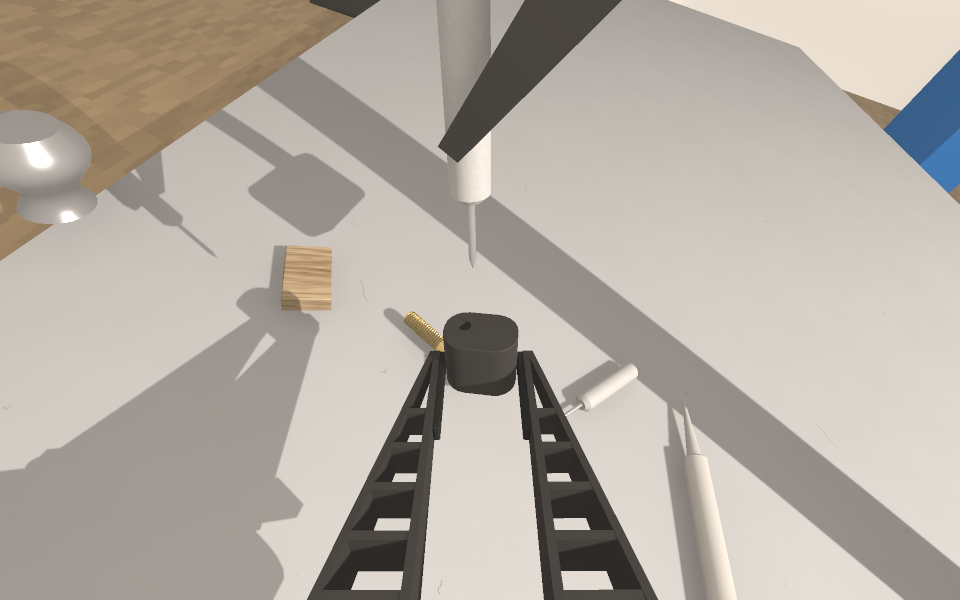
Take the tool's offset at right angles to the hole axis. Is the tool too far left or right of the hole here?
right
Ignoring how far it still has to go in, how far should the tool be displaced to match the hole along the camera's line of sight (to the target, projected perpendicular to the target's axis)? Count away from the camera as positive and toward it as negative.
-2 mm
